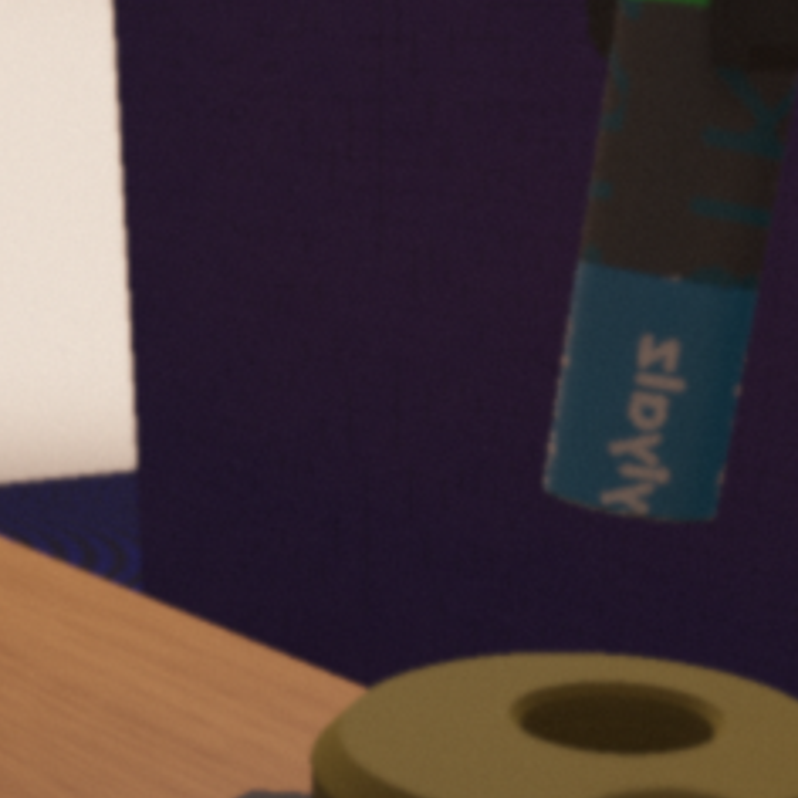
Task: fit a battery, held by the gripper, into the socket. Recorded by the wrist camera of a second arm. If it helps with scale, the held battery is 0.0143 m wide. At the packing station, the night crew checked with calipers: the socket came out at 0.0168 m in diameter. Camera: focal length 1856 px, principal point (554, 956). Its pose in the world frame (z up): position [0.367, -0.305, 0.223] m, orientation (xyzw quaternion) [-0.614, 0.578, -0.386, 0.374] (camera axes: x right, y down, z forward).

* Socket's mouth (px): (618, 716)
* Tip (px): (628, 505)
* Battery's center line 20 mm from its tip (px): (673, 247)
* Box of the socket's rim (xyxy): [520, 684, 715, 750]
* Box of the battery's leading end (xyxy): [543, 486, 714, 524]
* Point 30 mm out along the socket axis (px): (639, 350)
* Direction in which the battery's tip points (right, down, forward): [-0.16, 0.92, 0.36]
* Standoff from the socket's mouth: 17 mm
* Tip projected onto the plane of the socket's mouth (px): (617, 707)
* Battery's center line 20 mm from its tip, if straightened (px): (644, 245)
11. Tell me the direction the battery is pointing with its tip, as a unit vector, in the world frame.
[-0.06, 0.12, -0.99]
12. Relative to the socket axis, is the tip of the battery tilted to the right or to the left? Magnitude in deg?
7° left
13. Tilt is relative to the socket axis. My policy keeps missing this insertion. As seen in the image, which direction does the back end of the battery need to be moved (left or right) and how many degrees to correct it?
Left, 7 degrees
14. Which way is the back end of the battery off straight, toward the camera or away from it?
Away from the camera, by 6°.
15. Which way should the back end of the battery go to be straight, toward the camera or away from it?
Toward the camera, by 6°.
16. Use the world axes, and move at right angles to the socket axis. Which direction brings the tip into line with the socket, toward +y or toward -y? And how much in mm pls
0 mm
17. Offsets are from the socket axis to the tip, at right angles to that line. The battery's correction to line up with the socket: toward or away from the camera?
Toward
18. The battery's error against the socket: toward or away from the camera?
Away
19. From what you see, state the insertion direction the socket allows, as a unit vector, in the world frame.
[0.03, 0.00, -1.00]
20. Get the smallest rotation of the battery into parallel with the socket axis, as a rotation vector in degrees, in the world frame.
[-7, -6, 0]
